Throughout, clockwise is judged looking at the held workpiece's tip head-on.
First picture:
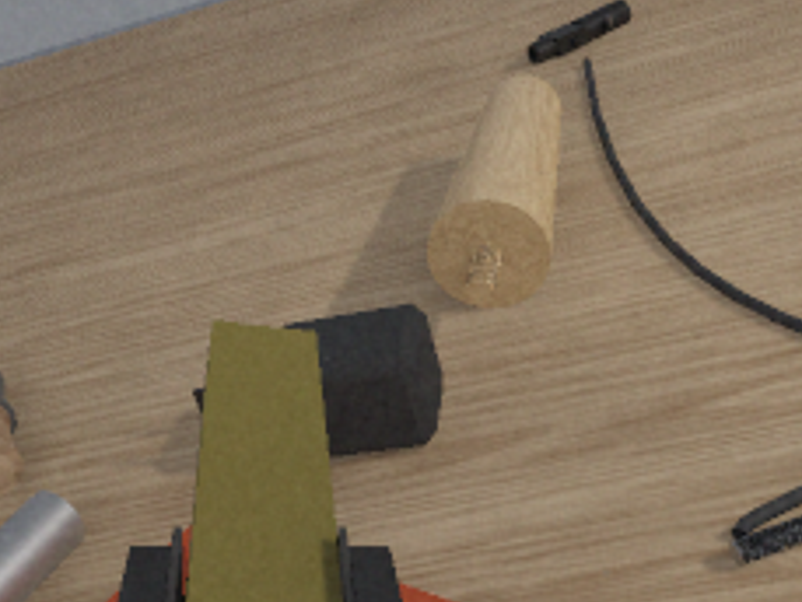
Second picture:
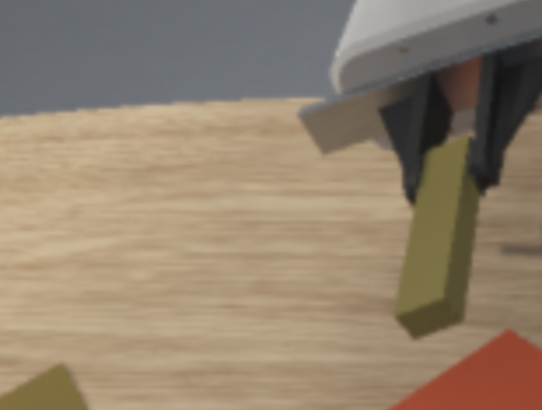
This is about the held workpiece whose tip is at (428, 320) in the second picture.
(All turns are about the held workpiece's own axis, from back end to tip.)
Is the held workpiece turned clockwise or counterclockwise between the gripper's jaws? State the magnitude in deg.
7° counterclockwise
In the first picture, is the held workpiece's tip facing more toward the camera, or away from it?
away
